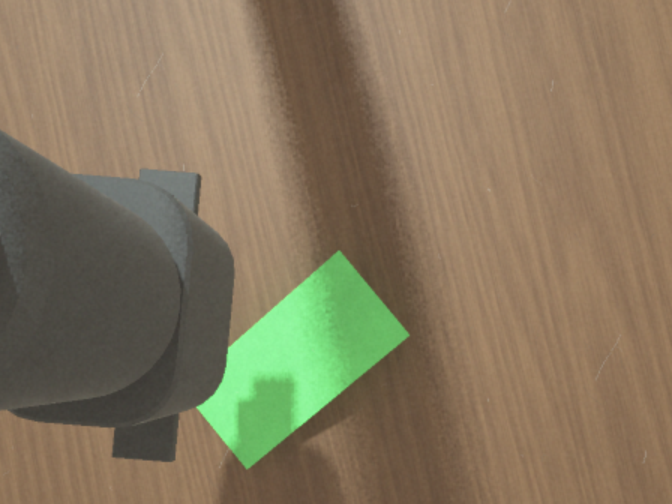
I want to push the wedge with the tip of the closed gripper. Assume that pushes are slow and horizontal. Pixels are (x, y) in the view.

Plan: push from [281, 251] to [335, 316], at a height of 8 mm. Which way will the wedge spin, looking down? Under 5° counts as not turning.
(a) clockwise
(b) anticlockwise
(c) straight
a

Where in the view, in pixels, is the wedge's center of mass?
[315, 345]

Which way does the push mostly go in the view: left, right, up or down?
down
